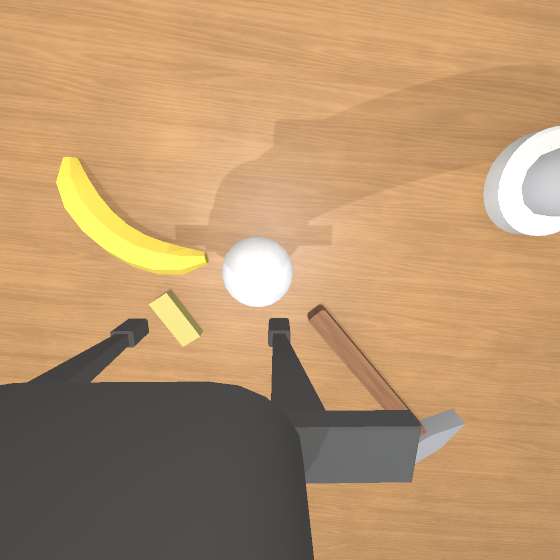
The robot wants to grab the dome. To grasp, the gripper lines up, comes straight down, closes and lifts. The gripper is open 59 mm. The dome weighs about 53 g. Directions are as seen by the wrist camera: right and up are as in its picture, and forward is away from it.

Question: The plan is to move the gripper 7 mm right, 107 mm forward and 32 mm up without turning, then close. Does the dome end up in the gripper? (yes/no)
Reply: no

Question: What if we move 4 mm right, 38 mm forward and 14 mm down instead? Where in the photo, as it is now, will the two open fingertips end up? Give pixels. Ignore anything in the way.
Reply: (184, 338) and (277, 337)

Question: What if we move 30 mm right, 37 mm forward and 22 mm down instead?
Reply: (225, 350) and (318, 350)
